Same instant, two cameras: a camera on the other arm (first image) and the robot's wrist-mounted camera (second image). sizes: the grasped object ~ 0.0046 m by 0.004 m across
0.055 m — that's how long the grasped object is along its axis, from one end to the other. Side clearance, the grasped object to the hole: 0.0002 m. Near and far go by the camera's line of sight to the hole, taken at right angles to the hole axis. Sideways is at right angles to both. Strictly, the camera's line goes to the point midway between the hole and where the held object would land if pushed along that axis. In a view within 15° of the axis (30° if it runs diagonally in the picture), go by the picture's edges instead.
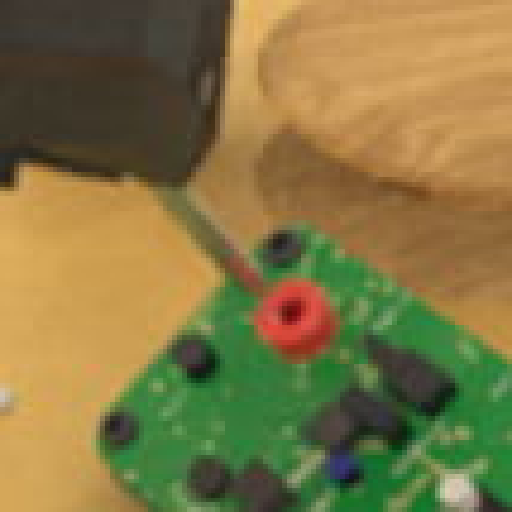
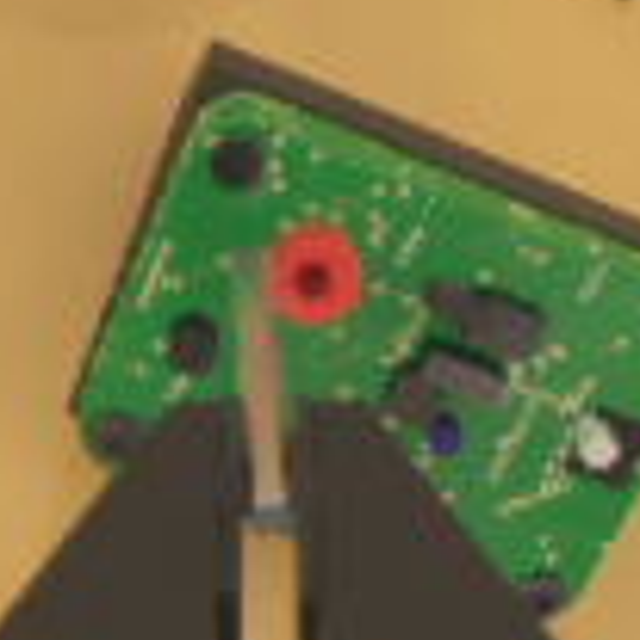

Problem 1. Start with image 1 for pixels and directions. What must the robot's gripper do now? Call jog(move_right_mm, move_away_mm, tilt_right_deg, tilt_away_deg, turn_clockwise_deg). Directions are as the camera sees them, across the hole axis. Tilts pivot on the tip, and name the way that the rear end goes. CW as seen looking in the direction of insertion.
jog(2.0, -7.6, 3, 4, 1)
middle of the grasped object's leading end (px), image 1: (253, 284)
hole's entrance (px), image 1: (289, 309)
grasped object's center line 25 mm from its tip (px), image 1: (187, 210)
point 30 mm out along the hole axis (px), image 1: (211, 202)
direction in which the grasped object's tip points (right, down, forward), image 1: [0.51, 0.26, 0.82]
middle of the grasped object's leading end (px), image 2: (250, 260)
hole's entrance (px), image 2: (314, 283)
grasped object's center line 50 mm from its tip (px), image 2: (270, 487)
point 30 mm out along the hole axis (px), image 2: (325, 384)
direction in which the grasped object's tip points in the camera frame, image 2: [-0.04, -0.48, 0.88]
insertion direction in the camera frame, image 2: [-0.01, -0.41, 0.91]
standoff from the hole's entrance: 0 mm
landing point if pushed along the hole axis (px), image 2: (250, 259)
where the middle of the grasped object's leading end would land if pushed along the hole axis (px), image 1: (254, 285)
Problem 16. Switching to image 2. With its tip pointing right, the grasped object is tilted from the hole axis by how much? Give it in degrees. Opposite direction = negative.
-1
